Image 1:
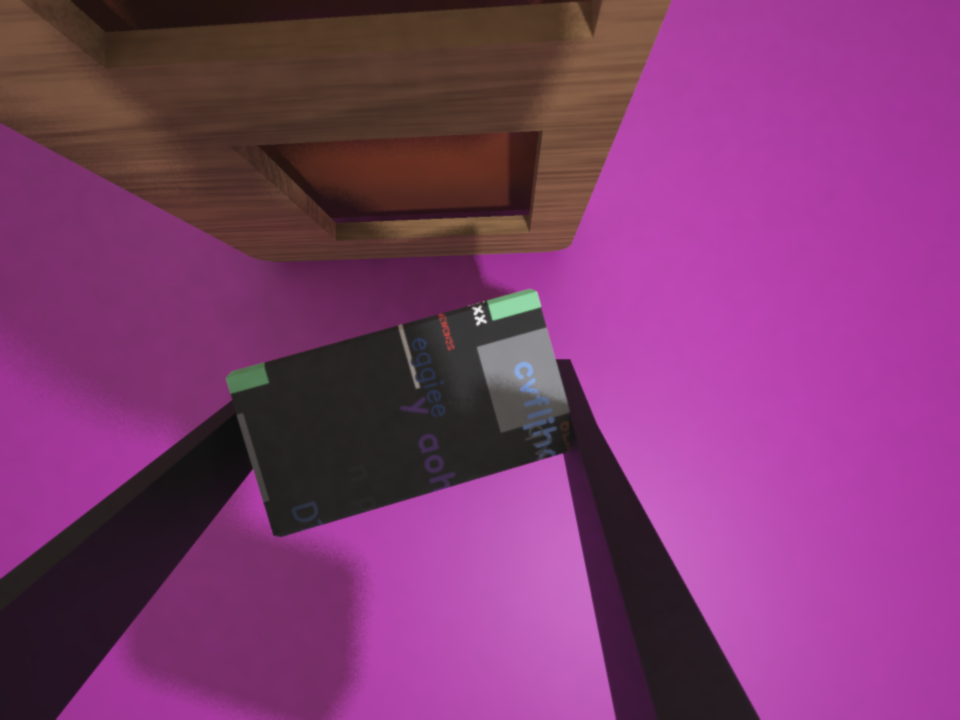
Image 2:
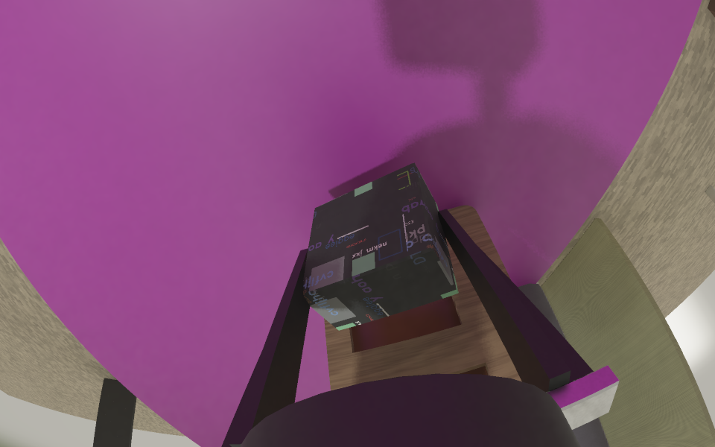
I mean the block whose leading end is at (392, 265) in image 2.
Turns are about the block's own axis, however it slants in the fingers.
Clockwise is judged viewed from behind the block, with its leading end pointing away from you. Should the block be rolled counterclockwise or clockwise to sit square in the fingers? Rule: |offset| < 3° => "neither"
Counterclockwise
